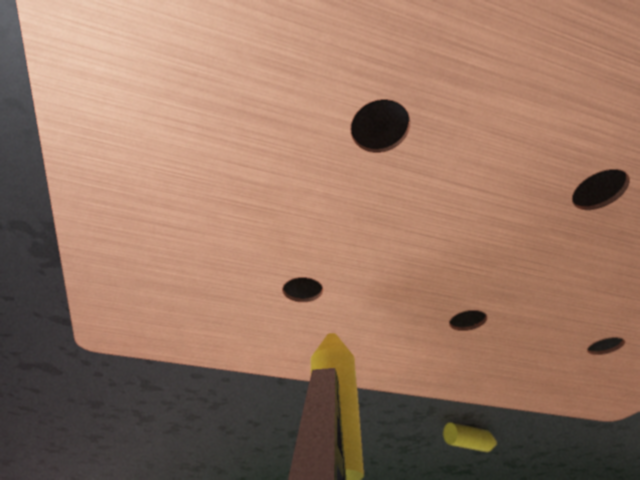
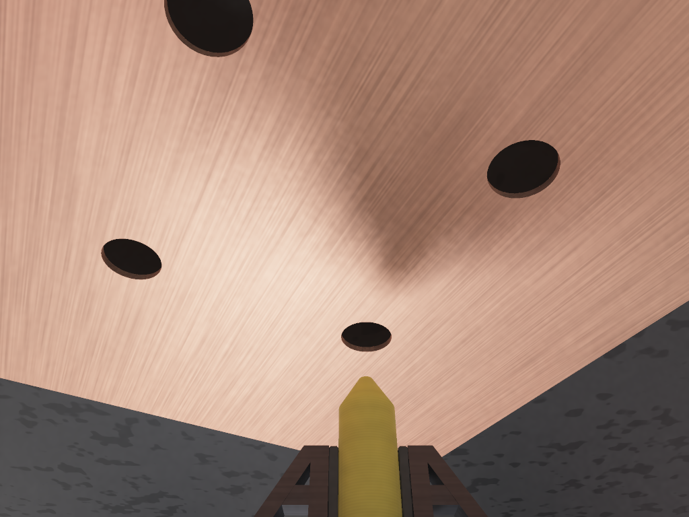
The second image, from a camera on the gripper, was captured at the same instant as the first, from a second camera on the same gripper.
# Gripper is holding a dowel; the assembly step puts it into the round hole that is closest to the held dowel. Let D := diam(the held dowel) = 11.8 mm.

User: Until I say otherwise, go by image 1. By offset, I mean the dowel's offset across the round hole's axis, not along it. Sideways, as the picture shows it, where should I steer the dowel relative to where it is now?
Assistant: Further left

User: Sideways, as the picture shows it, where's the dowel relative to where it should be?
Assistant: Too far right

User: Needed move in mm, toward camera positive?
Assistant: -1.7 mm

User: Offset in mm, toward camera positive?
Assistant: 1.7 mm
